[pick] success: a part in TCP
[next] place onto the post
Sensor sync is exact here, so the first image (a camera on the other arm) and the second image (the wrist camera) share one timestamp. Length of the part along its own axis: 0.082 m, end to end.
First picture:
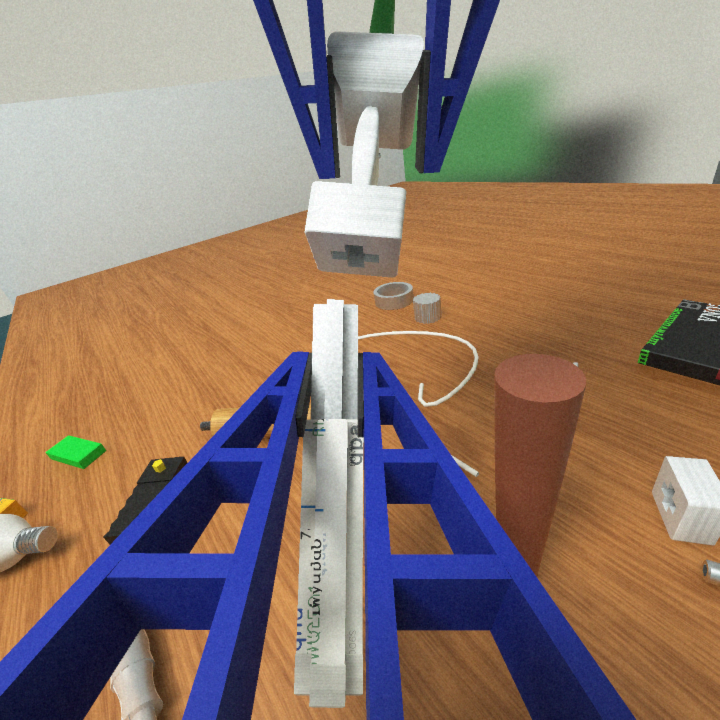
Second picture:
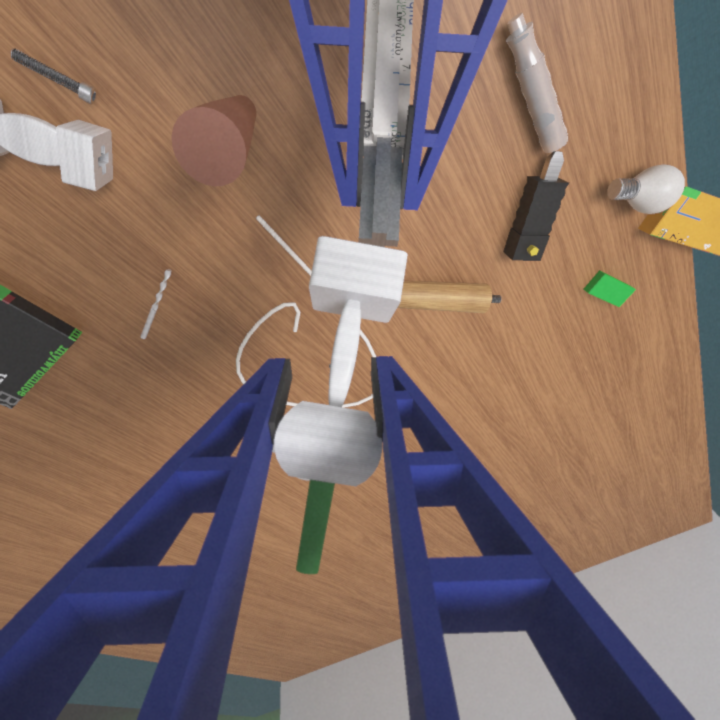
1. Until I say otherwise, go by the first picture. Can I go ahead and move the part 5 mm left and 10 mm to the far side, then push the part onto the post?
Not yet. Tilt the part's rear end 6° left, pivoting on its leading end. Roll it 3° counterclockwise, as seen from its rear end. Then make that move, and slide it straight on.

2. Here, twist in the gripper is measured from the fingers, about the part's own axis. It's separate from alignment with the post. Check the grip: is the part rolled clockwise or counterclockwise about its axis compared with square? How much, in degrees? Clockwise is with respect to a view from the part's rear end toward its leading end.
clockwise, 3°
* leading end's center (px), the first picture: (355, 256)
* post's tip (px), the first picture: (336, 307)
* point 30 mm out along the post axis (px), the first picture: (338, 213)
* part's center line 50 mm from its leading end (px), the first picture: (374, 100)
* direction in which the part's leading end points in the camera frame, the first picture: [-0.11, 0.98, -0.18]
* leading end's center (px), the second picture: (360, 261)
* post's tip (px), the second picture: (378, 242)
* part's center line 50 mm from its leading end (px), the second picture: (330, 434)
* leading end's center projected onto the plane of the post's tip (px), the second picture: (362, 226)
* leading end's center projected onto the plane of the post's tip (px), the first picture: (354, 295)
